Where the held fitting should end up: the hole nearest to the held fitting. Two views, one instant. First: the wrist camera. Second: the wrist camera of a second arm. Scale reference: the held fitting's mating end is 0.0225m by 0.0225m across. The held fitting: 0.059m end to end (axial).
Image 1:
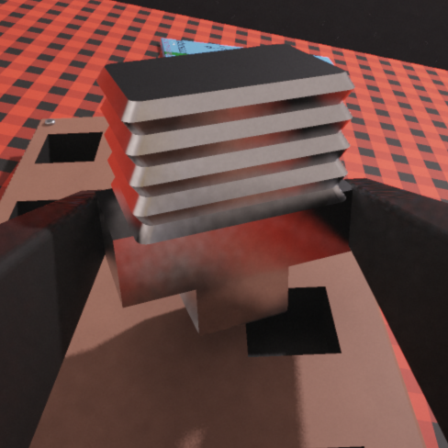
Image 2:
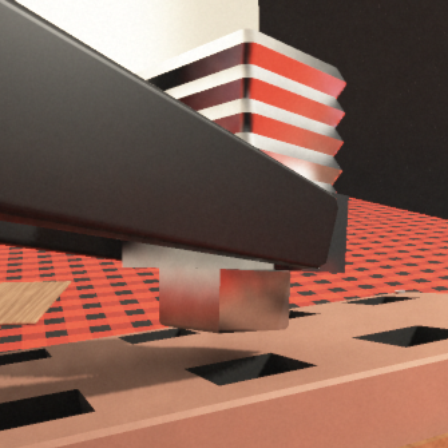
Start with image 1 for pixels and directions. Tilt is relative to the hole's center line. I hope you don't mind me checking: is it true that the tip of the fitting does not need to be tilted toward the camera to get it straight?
Yes
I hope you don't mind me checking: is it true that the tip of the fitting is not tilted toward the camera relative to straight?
No
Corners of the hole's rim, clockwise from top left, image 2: (183, 368), (271, 352), (318, 365), (219, 386)
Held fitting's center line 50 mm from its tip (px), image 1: (221, 109)
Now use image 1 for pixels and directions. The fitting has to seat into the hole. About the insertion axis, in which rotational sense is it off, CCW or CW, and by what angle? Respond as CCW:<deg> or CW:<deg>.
CCW:19
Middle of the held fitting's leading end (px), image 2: (223, 327)
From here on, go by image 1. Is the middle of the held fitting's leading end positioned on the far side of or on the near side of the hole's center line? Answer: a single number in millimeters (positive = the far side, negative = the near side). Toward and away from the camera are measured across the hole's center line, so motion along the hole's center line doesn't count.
+0.1
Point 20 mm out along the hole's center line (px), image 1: (292, 262)
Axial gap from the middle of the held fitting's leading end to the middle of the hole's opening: 7.4 mm
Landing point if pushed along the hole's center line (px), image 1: (228, 318)
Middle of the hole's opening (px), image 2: (248, 367)
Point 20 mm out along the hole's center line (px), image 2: (238, 277)
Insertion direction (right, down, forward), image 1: [0.04, 0.81, 0.59]
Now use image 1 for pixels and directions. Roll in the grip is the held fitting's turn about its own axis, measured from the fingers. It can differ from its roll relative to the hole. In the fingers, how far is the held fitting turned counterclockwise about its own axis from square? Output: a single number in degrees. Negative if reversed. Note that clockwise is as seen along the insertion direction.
+19
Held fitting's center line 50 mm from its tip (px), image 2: (228, 113)
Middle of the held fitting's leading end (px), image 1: (227, 298)
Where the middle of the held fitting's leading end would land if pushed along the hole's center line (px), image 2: (227, 357)
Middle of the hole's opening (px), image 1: (289, 319)
